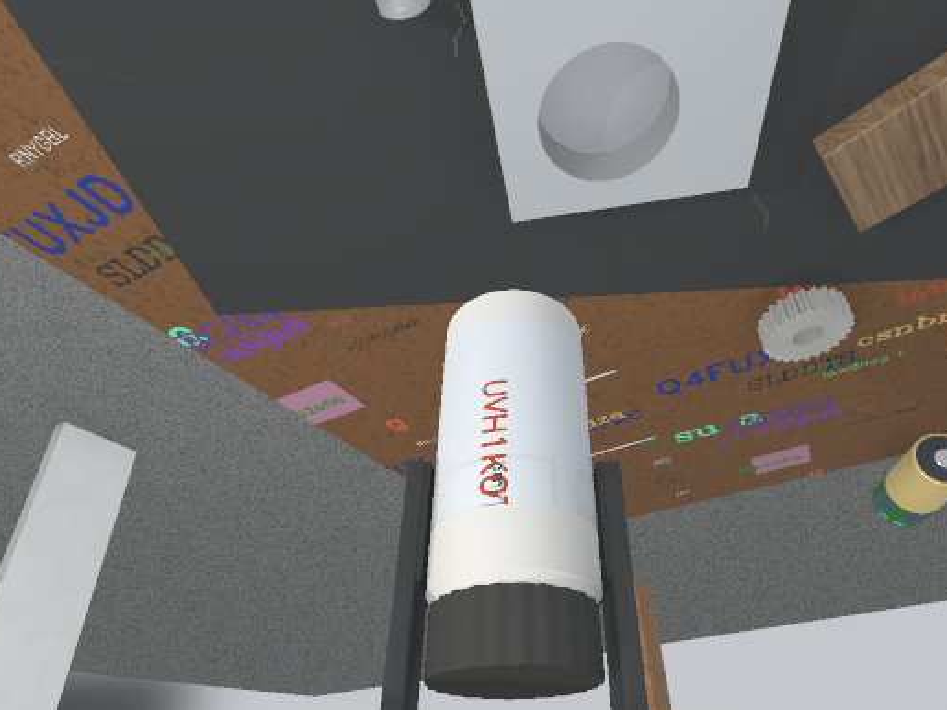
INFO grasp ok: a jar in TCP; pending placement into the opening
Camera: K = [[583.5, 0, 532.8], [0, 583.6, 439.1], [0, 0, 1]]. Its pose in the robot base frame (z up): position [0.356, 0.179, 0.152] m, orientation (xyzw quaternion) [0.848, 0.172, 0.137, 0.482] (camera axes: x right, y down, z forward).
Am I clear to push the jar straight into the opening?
No. Swing the jar's back end 2° right and 3° to the far side, pivoting on its leading end. Move the jar 0.0292 m right and 0.0167 m to the near side. Then guide it straight in.
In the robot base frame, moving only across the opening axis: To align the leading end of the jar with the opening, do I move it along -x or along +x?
+x
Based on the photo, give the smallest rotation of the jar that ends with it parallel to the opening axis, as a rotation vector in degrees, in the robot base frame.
[1, 4, 0]
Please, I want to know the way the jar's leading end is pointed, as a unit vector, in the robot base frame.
[0.06, -0.03, -1.00]
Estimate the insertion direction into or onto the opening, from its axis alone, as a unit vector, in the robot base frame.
[0.00, 0.00, -1.00]
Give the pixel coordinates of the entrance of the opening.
(608, 119)
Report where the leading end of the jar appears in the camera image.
(514, 333)
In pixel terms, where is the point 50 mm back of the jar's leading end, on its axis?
(514, 531)
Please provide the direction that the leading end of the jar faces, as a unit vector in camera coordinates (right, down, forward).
[-0.02, -0.84, 0.54]
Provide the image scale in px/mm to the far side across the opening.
3.9
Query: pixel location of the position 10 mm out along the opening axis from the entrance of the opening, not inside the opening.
(613, 143)
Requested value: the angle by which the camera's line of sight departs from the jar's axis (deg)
47°
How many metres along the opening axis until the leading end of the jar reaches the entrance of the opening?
0.0489 m
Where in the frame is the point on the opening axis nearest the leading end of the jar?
(639, 260)
